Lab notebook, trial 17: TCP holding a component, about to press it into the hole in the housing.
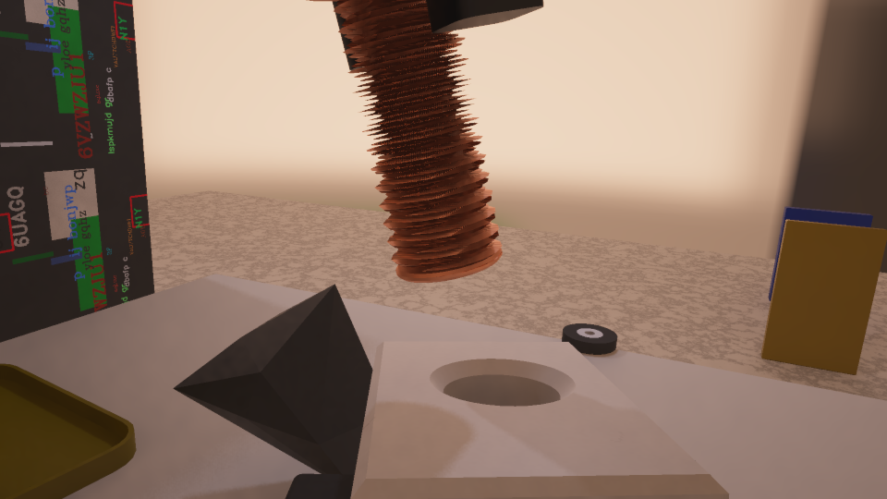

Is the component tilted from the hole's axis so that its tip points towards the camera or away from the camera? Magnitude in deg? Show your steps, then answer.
If it were straight, the component would be seen about 83° from end-on
It's seen about 74° from end-on
Its tail end leans 83 - 74 = 9° towards the camera, so its tip points away from the camera
Final answer: 9° away
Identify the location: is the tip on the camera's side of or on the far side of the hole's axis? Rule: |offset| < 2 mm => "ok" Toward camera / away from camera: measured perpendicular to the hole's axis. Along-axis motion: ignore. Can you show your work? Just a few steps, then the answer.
Tip at (449, 264), hole at (501, 379)
Gap along the axis ≈ 16.6 mm
Pushed straight in, it lands at (447, 377)
Its miss has a component of 0.1 px away from the camera
Scale that way ≈ 2.21 px/mm
Offset = 0.1 / 2.21 = 0.0 mm
Final answer: ok
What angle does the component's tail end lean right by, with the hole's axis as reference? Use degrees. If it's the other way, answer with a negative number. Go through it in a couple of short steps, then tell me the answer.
Tip at (449, 264)
30 mm back along its center line: (404, 46)
If it were straight, that would be at (454, 47)
The difference has a component of 46.0 px left
At about 7.47 px/mm, that's 46.0 / 7.47 = 6.2 mm
Its tail end leans asin(6.2 / 30) = 12° that way, so its tip points right
Final answer: -12
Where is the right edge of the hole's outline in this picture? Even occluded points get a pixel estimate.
(560, 381)
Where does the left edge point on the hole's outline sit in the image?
(443, 377)
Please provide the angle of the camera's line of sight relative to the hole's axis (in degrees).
72
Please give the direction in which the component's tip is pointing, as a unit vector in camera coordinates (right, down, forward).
[0.20, 0.95, 0.25]
